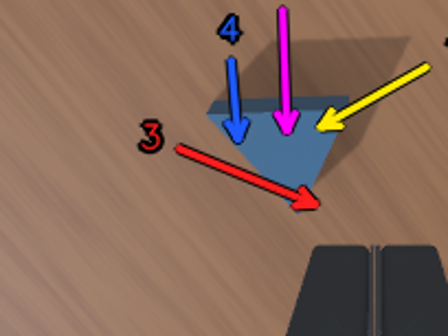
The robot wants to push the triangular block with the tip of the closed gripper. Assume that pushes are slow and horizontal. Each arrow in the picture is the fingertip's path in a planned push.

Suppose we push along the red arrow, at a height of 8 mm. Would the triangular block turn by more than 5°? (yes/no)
yes
